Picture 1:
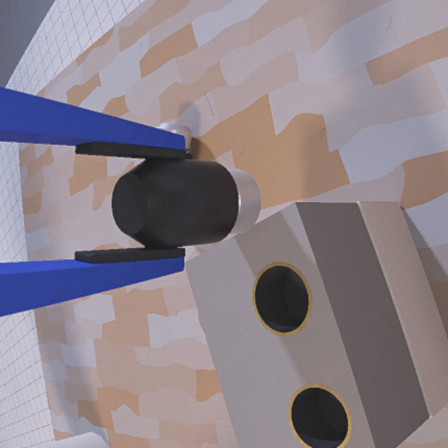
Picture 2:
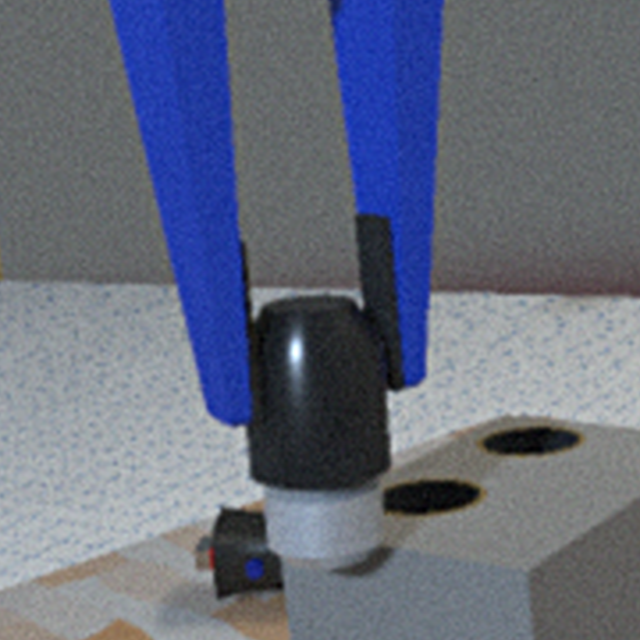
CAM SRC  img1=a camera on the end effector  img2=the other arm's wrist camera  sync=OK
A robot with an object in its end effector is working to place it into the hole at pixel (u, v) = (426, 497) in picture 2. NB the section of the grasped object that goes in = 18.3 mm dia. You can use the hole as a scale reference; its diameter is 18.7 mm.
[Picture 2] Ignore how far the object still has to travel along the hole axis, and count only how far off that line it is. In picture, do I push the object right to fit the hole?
Yes
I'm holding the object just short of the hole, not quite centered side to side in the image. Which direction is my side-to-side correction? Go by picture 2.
Rightward.
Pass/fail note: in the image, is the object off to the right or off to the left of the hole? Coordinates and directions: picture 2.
Off to the left
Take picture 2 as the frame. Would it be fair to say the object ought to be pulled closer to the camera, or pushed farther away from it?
pushed
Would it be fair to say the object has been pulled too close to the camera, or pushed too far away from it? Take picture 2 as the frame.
pulled
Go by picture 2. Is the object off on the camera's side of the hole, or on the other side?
the camera's side
